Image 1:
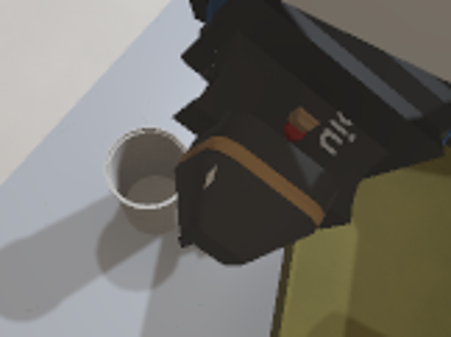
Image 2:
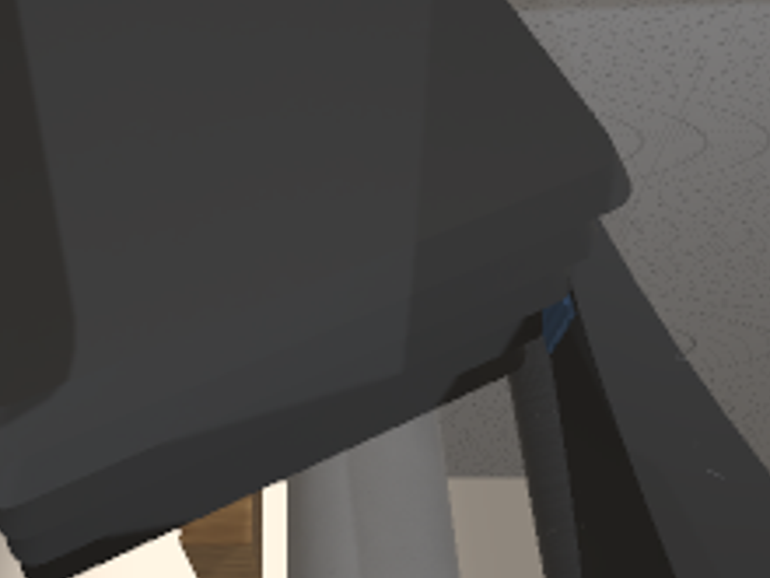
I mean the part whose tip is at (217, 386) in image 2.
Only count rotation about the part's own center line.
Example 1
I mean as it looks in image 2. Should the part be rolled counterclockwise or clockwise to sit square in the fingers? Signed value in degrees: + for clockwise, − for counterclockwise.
22
